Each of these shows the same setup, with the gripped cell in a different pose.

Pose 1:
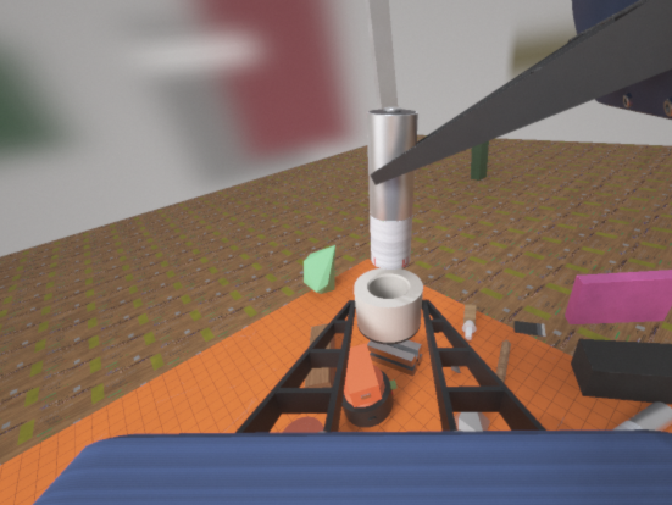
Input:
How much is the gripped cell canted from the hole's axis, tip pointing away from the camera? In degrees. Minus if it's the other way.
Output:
1
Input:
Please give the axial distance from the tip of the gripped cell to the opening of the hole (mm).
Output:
12 mm

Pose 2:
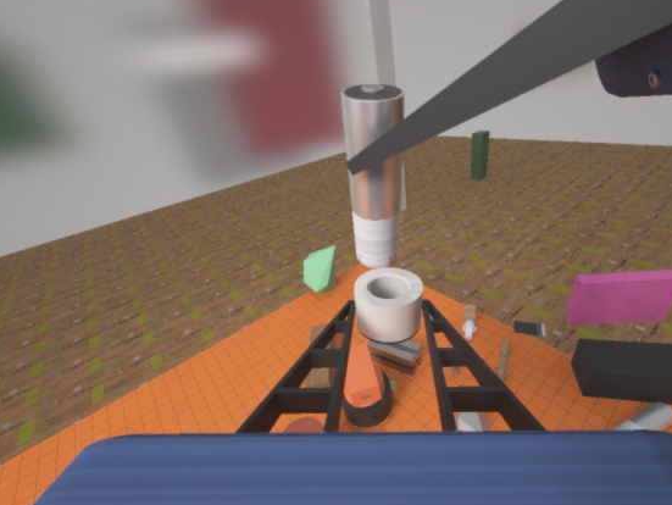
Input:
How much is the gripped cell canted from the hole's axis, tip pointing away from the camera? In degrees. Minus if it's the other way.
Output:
11
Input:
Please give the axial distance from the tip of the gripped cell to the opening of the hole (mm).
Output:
21 mm

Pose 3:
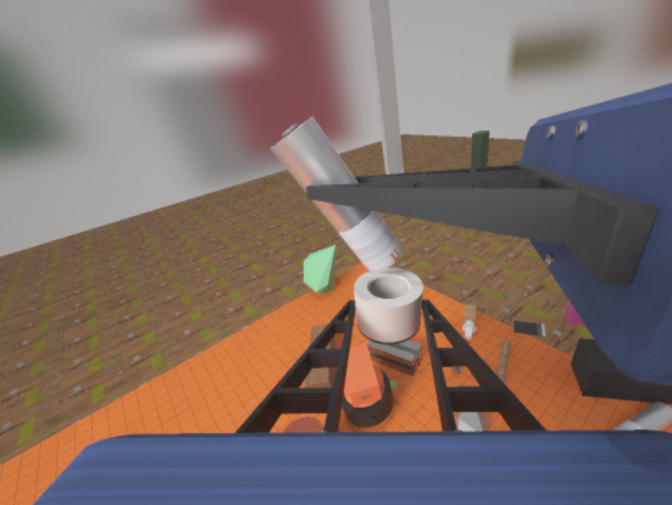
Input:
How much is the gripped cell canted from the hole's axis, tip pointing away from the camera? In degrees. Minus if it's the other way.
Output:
2
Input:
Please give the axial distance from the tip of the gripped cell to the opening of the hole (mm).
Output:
16 mm

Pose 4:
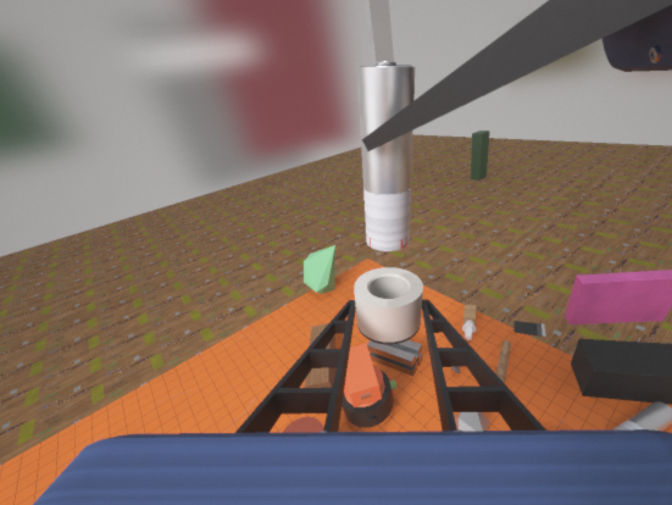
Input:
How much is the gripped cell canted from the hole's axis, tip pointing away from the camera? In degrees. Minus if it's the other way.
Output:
0
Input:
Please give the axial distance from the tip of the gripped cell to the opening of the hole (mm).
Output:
27 mm

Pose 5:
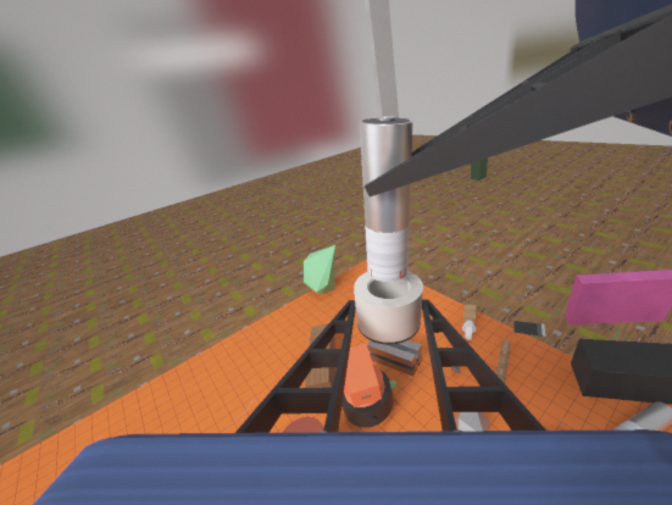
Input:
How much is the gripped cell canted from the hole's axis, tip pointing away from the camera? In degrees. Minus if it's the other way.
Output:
0
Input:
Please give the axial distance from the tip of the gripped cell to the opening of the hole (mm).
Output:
9 mm

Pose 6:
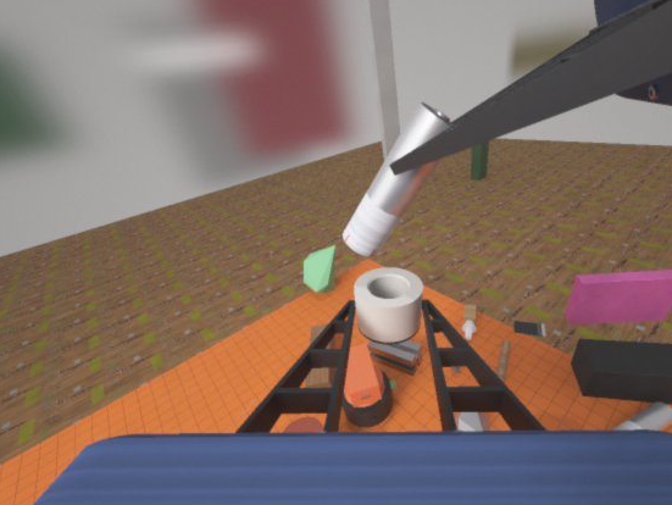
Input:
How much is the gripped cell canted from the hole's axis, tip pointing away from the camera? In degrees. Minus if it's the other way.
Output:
7
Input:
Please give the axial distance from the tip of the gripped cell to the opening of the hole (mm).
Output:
21 mm
